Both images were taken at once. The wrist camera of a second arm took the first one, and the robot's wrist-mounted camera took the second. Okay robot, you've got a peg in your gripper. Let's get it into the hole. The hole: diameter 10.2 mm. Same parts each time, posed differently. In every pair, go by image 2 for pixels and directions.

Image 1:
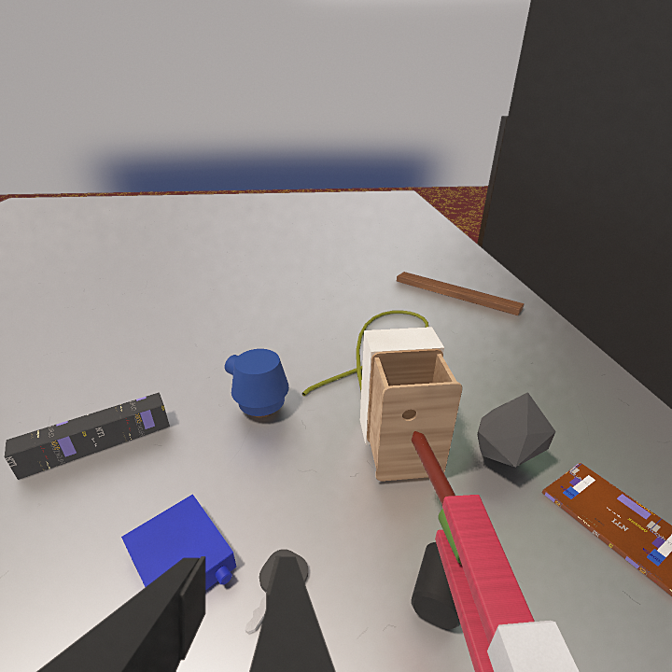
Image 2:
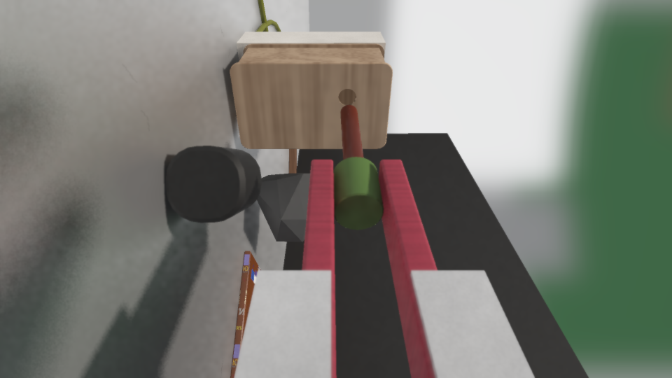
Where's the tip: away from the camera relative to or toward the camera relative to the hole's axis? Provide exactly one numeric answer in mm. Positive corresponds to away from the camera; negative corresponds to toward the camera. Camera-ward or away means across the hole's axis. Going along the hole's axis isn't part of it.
-0.5

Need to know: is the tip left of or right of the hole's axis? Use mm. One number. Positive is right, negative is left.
0.0

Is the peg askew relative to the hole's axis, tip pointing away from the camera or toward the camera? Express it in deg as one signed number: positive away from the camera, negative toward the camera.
-5

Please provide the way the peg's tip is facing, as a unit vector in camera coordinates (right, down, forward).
[-0.01, -0.64, 0.77]

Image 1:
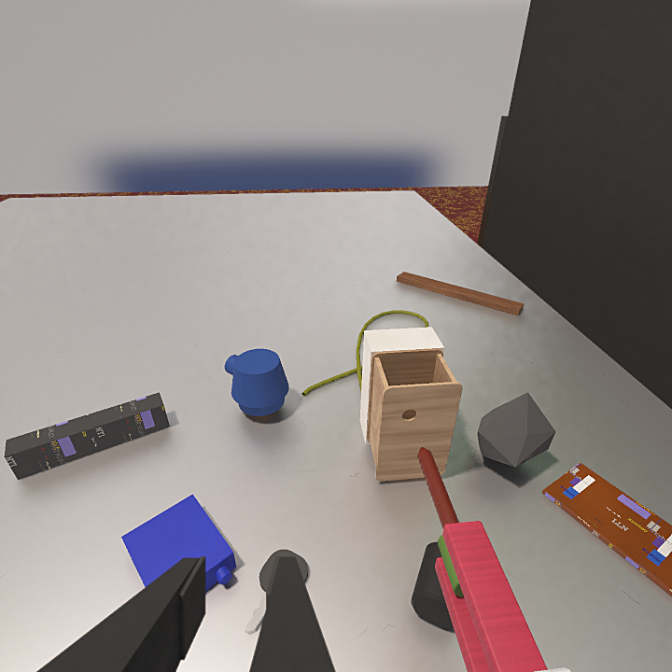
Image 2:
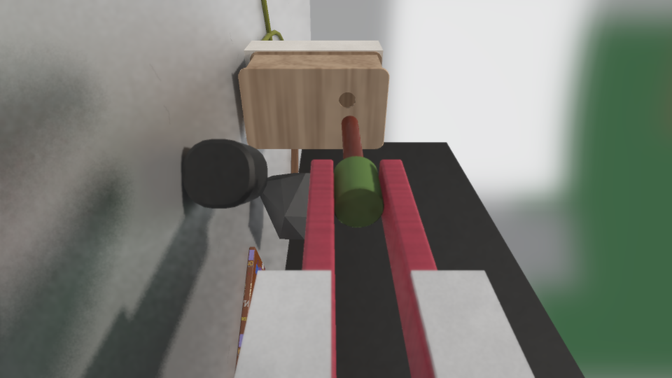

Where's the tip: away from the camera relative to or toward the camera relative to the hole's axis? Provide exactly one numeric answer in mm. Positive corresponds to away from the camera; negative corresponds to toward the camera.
0.0

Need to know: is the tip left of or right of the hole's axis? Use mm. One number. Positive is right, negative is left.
0.0

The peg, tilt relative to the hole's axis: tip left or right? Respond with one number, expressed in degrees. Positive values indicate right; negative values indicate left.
0

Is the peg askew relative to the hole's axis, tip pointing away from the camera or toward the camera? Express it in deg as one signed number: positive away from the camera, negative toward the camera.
0

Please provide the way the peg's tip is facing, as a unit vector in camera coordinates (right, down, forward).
[0.00, -0.55, 0.84]

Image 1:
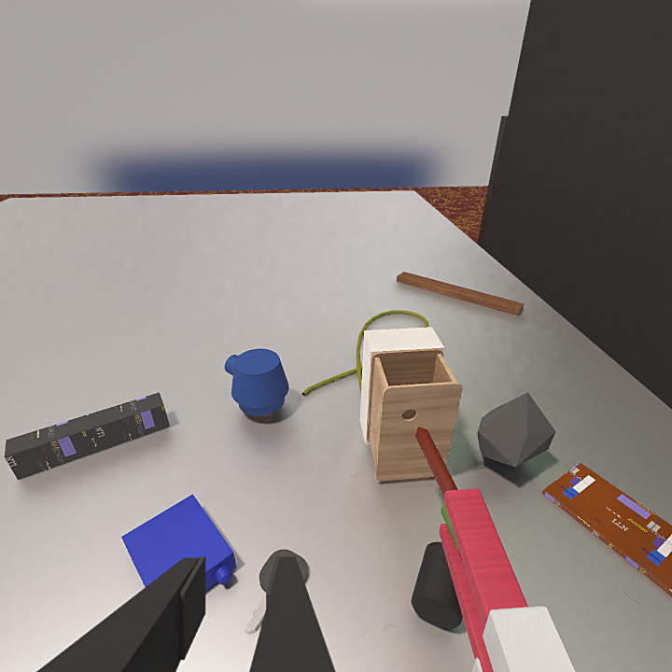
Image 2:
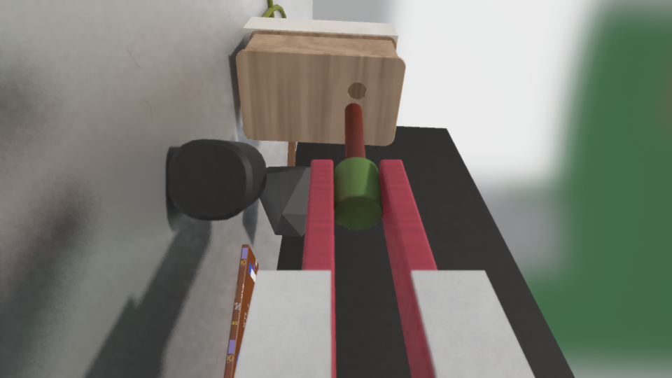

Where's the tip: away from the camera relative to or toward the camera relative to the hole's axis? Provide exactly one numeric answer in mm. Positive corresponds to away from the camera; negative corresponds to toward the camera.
3.5

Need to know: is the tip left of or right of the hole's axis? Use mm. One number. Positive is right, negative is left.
-2.9

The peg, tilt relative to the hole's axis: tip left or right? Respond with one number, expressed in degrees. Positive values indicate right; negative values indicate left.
1

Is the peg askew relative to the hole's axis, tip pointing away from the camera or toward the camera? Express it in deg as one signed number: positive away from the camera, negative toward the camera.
-4

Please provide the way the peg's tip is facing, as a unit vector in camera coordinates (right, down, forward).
[0.02, -0.65, 0.76]
